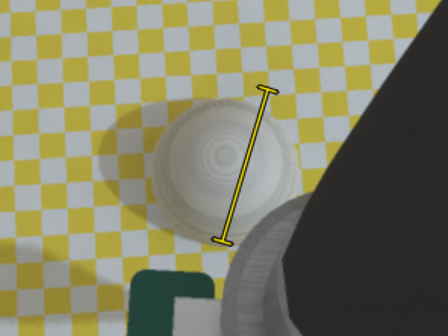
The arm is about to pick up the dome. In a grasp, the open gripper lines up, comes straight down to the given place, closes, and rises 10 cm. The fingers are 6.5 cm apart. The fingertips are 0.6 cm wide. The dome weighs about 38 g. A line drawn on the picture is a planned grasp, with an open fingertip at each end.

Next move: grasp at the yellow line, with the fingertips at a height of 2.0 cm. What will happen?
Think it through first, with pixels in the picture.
Open fingertips: (222, 241) and (267, 89)
Way in: clear.
The fingers overlap it by 1.1 cm from their tips.
They meet a corner or a slope.
That's too steep for friction to hold.
Answer: It slips out of the fingers as they lift.
